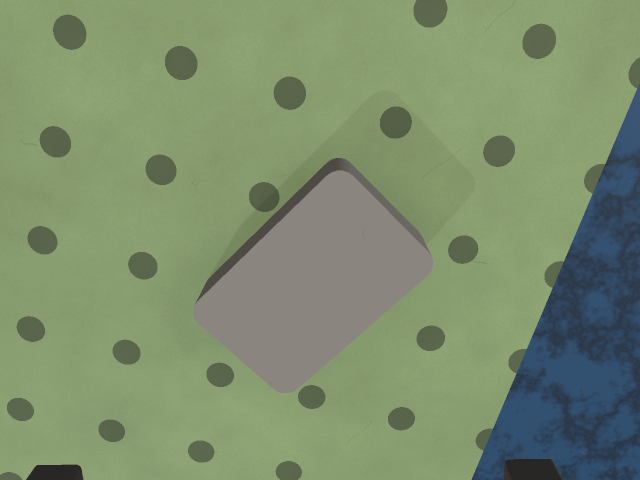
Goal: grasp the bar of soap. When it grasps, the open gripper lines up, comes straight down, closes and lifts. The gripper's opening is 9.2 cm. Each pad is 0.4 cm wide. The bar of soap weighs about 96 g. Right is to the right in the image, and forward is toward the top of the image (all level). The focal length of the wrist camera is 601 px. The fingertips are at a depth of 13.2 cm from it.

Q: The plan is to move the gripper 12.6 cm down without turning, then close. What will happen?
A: It's held firmly, and lifts cleanly.

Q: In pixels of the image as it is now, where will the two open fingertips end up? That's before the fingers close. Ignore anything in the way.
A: (200, 271) and (420, 267)
